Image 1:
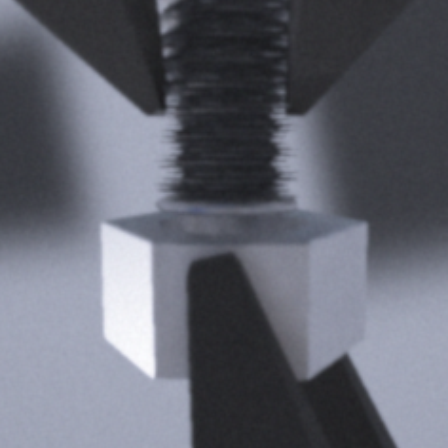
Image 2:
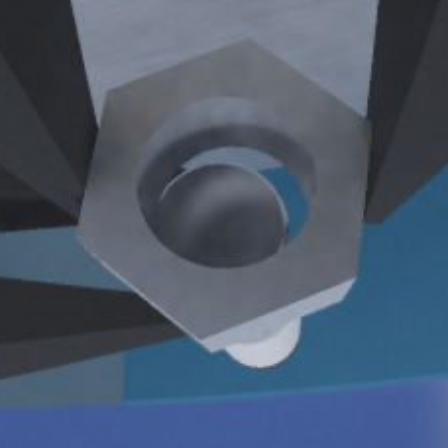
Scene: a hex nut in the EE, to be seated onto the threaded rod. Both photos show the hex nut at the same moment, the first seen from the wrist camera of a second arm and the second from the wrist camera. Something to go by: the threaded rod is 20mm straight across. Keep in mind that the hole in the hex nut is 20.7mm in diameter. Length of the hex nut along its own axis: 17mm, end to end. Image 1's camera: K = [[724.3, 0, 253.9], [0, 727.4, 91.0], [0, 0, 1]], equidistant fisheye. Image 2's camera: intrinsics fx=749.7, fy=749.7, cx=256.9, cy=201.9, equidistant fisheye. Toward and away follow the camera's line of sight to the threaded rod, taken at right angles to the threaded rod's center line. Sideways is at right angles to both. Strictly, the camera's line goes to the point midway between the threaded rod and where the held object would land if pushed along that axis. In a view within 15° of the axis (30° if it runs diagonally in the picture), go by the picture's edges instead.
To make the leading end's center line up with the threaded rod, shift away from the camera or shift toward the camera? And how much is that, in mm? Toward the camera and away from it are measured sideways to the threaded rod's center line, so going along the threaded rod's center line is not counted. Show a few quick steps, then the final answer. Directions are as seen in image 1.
Image 1: leading end at (233, 222), threaded rod at (226, 210)
Image 2: leading end at (232, 218), threaded rod at (217, 225)
Let g be the gap along the axis, d the offset away from image 1's camera, and s the offset to the right in image 1
s ≈ 0.9 mm
In image 1 it looks 1.7 mm out along the axis: 1.0 g - 0.09 d = 1.7
In image 2 it looks 2.2 mm across the axis (right is positive): 0.85 d + 0.53 s = 2.2
Solving: g = 1.9 mm, d = 2.0 mm
=> Toward, 2.0 mm
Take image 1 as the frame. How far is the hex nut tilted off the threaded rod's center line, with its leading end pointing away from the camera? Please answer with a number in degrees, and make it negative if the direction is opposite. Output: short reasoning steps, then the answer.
Leading end at (233, 222)
10 mm back along its center line: (234, 293)
If it were straight, that would be at (233, 293)
The difference has a component of 0.6 px away from the camera
At about 1.43 px/mm, that's 0.6 / 1.43 = 0.4 mm
Its tail end leans asin(0.4 / 10) = 2° that way, so its leading end points toward the camera
=> -2
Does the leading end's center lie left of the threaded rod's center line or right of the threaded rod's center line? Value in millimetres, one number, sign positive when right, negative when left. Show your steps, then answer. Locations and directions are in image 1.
Leading end at (233, 222), threaded rod at (226, 210)
Gap along the axis ≈ 1.9 mm
Pushed straight on, it lands at (233, 209)
Its miss has a component of 6.8 px right
Scale that way ≈ 7.34 px/mm
Offset = 6.8 / 7.34 = 0.9 mm
=> 0.9
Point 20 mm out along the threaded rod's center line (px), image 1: (227, 353)
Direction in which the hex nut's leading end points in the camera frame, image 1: [0.00, -1.00, 0.03]
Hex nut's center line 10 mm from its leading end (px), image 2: (228, 197)
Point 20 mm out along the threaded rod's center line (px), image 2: (199, 180)
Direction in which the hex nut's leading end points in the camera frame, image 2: [0.01, 0.28, 0.96]
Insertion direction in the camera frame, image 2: [0.05, 0.28, 0.96]
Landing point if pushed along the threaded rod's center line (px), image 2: (233, 221)
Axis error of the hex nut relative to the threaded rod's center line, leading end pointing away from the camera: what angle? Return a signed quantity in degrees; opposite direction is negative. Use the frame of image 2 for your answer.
1
